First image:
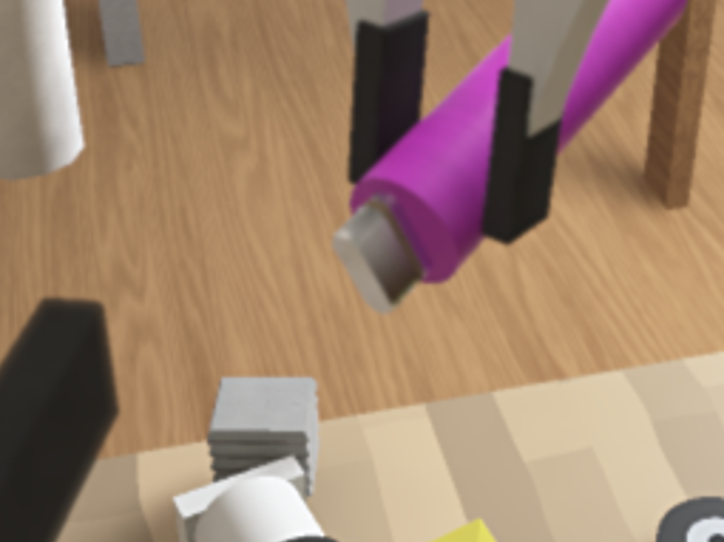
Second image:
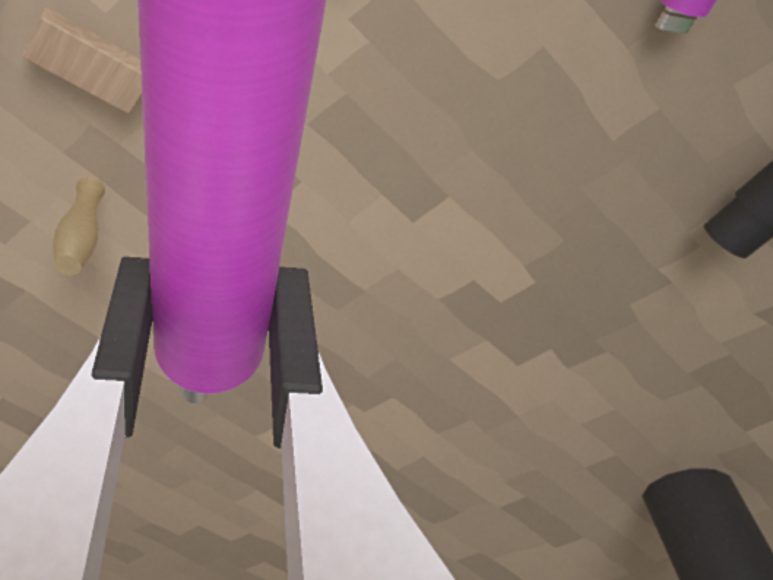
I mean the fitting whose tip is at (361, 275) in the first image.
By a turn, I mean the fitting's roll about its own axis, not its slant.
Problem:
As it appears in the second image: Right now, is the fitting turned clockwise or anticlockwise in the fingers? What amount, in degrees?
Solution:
clockwise, 25.1°
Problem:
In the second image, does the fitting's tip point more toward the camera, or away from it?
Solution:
away
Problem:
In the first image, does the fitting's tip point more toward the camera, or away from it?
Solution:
toward
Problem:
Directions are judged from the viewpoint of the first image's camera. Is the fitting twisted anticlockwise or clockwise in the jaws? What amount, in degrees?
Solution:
anticlockwise, 25.1°
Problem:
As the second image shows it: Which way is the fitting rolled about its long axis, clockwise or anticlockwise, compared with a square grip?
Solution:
clockwise
